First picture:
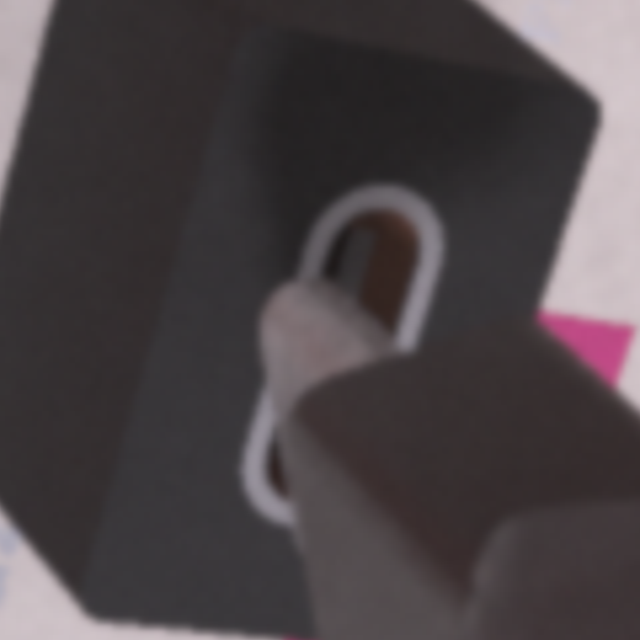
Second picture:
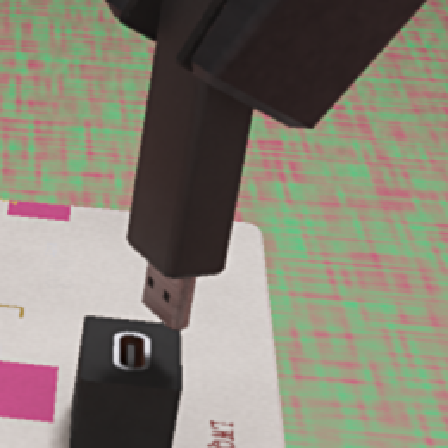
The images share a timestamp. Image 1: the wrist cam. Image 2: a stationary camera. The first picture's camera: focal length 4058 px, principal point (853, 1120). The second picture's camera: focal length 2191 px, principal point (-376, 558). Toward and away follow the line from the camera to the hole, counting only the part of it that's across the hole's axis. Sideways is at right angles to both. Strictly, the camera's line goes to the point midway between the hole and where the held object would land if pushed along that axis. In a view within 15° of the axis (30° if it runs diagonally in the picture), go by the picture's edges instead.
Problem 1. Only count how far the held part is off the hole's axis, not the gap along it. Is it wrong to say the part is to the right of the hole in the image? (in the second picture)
No
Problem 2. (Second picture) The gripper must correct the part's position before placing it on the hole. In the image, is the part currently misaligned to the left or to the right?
To the right
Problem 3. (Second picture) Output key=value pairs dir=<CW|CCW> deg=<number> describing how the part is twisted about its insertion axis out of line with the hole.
dir=CCW deg=27
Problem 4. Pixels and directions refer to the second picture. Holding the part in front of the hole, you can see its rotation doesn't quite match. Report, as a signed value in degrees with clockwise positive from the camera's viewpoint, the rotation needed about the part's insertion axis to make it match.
+27 degrees
